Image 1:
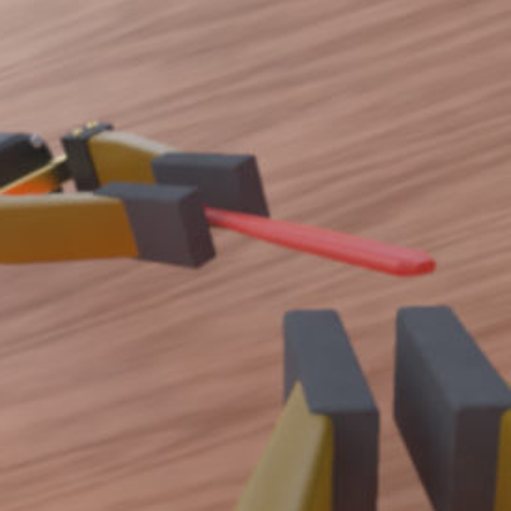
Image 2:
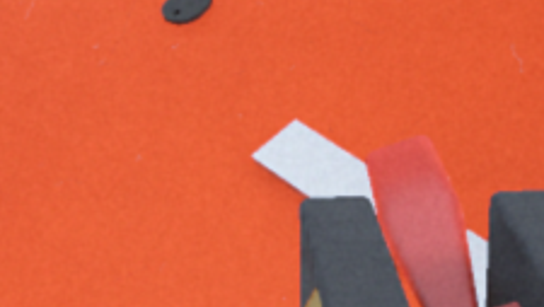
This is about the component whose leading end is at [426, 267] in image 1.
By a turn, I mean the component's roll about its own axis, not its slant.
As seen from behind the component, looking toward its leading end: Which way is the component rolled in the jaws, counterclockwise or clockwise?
counterclockwise
